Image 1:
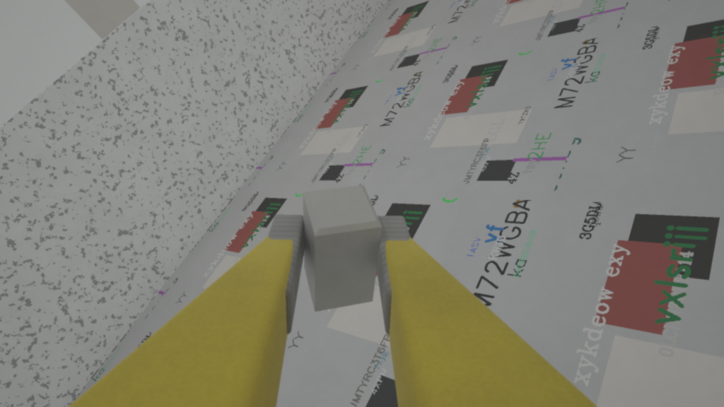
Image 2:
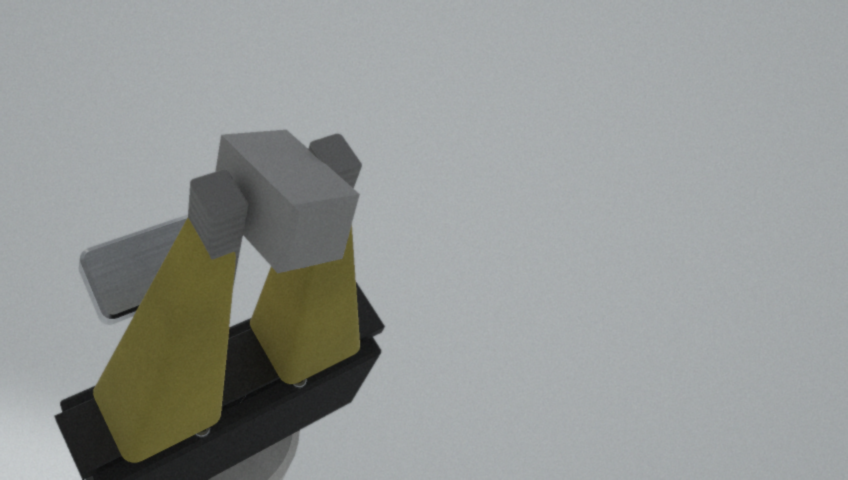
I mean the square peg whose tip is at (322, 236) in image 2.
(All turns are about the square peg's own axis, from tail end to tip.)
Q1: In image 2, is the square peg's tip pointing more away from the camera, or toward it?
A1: Toward
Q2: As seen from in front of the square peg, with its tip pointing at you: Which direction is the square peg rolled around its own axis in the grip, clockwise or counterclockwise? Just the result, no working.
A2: Clockwise
